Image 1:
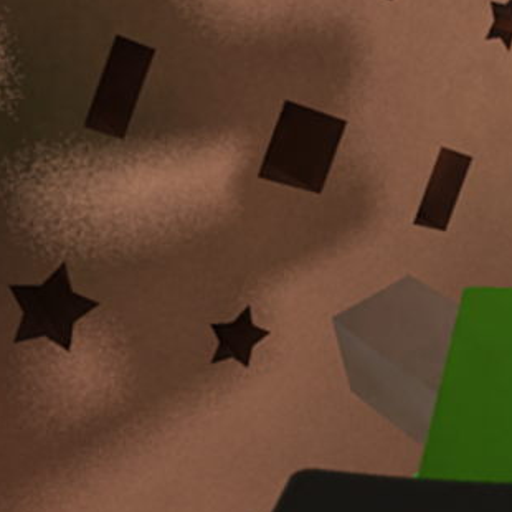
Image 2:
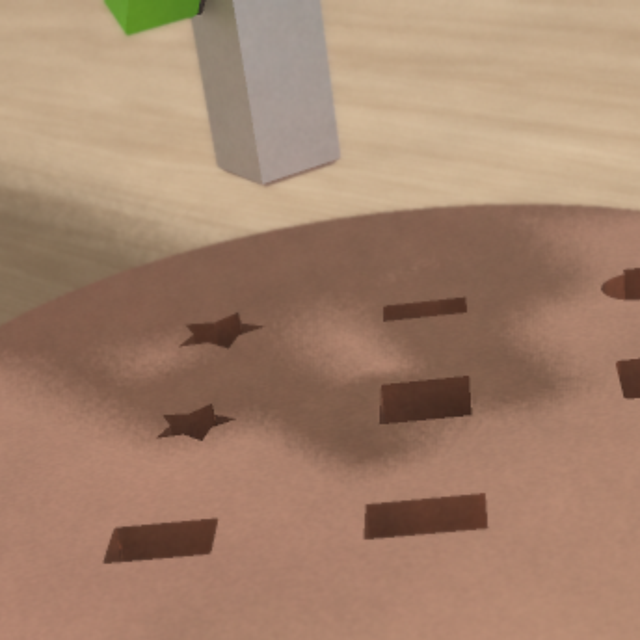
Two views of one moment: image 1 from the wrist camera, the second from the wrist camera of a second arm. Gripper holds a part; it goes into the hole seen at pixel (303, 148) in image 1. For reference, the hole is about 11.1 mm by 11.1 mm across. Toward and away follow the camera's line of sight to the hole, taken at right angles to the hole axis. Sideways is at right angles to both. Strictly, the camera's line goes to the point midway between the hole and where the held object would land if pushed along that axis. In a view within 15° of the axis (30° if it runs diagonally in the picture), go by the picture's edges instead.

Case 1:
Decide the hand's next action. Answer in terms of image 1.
Turn the part 35.8 degrees clockwise, as seen from its tail end. Shift the part 14.2 mm toward the top of the picture. Then push it straight in.
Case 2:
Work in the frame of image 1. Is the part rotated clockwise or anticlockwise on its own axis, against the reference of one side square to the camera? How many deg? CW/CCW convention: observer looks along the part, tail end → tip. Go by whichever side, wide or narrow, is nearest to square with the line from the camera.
Clockwise, 32.6 degrees
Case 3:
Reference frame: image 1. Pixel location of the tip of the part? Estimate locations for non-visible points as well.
x=375, y=330
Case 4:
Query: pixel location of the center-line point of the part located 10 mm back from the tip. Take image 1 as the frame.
x=434, y=371
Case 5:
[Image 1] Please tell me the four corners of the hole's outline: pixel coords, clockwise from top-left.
x=285, y=99, x=347, y=121, x=320, y=194, x=256, y=177
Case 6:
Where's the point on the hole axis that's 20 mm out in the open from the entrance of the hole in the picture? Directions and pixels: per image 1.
x=391, y=195
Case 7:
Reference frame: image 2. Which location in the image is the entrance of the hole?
x=425, y=399
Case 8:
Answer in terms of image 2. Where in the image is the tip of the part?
x=279, y=168
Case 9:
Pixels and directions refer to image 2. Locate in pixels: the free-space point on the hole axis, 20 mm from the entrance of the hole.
x=407, y=240
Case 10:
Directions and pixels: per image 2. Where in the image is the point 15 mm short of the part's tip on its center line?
x=257, y=29
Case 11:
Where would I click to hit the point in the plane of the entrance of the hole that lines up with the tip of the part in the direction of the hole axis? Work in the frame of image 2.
x=314, y=398
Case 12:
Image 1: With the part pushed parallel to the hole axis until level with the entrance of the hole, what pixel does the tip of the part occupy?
x=249, y=237
